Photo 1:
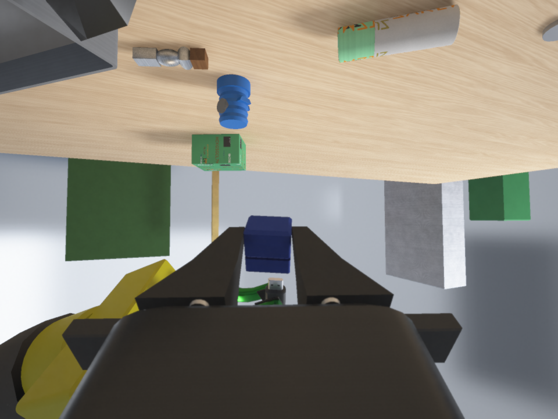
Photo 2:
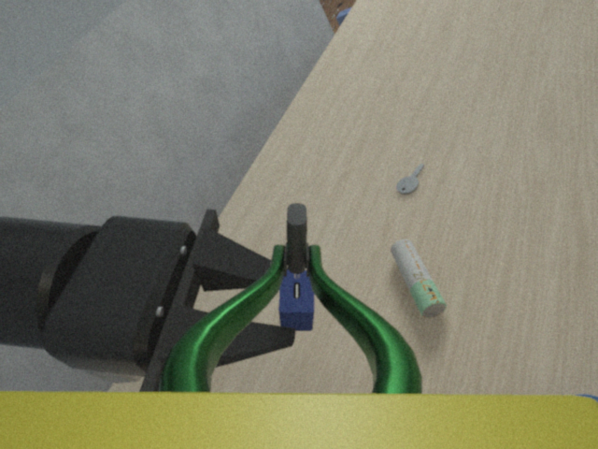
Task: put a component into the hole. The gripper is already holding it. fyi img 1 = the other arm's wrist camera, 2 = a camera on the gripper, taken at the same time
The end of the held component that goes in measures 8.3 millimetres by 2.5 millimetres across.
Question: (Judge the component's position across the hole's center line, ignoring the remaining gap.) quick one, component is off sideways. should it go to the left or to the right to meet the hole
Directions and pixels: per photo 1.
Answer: to the left
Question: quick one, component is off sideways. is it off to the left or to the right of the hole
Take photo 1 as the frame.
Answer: to the right
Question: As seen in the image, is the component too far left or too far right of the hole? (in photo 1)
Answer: Too far right
